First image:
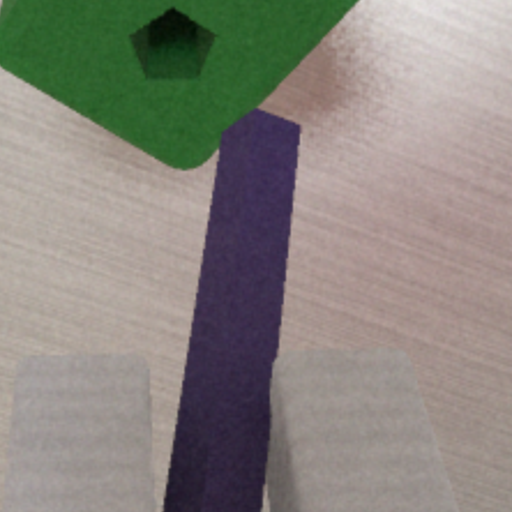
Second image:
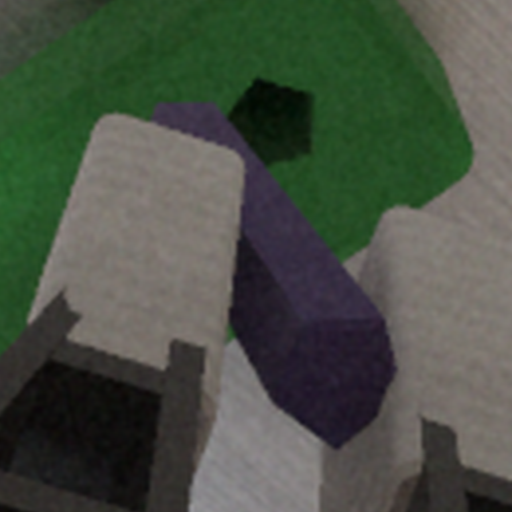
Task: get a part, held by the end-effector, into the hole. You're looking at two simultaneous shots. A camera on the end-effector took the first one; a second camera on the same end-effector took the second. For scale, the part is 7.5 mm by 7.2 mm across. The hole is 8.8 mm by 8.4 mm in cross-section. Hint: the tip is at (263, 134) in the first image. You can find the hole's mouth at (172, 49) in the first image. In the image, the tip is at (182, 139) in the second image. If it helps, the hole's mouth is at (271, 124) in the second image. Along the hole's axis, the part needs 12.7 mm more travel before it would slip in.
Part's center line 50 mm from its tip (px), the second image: (339, 377)
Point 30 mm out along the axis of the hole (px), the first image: (168, 241)
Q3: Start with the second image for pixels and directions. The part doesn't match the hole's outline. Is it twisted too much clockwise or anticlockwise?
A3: anticlockwise
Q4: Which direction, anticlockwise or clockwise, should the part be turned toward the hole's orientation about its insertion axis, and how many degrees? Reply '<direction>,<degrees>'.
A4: clockwise,14
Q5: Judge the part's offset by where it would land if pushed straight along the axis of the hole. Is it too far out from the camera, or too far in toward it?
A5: Too far in toward the camera, 4.6 mm.
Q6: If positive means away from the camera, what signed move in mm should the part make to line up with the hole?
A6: +4.6 mm
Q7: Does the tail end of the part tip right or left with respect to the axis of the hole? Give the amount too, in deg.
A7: Right, 11°
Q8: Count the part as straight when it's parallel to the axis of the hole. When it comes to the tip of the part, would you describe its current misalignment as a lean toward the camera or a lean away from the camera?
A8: Away
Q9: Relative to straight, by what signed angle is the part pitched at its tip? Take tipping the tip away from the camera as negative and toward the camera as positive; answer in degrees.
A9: -8°
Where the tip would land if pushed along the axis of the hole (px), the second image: (183, 81)
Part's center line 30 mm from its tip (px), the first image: (228, 409)
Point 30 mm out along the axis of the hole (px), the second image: (287, 289)
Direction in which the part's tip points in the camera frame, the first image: [0.19, -0.83, 0.53]
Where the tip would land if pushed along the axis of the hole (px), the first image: (257, 62)
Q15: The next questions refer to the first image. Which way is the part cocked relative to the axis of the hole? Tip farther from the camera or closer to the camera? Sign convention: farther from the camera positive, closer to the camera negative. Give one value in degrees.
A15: -11
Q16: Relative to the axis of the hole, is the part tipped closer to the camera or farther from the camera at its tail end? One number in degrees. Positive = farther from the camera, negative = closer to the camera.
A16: 11
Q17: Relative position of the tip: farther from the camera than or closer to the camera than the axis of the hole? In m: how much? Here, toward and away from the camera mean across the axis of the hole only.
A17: Farther, 0.0022 m
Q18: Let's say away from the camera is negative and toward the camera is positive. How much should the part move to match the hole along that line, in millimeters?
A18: +2.2 mm
